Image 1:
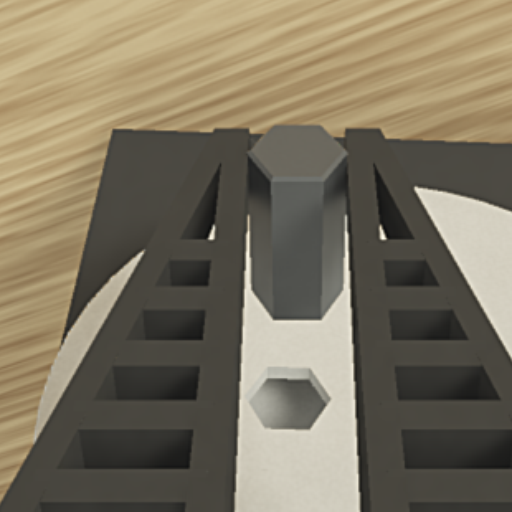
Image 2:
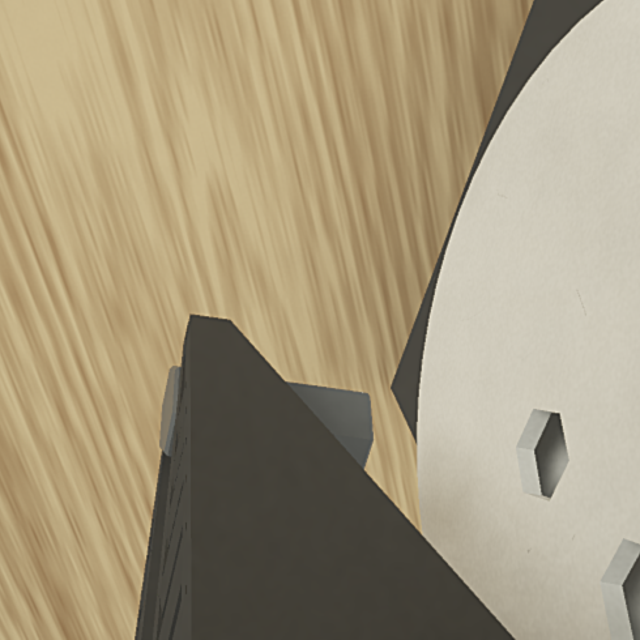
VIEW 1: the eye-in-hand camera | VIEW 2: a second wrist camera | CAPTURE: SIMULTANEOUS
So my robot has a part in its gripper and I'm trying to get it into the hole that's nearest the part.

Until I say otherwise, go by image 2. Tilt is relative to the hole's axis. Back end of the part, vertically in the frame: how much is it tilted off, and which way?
2°, down

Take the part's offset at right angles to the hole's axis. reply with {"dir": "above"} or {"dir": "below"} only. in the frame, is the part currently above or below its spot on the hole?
{"dir": "below"}

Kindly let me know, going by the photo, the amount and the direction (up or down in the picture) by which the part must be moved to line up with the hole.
Up, 1.7 mm

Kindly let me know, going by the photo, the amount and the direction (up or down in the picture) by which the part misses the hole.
Down, 1.7 mm

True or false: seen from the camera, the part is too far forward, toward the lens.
True
